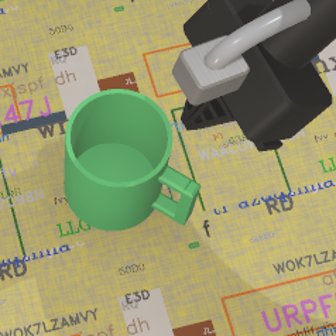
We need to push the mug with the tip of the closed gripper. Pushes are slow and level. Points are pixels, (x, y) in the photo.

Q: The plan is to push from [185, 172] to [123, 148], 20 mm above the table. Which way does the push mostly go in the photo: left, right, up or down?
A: left

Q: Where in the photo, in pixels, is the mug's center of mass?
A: [122, 169]

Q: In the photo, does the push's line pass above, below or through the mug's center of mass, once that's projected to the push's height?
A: Above it

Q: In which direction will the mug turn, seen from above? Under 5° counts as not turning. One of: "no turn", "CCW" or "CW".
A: CCW
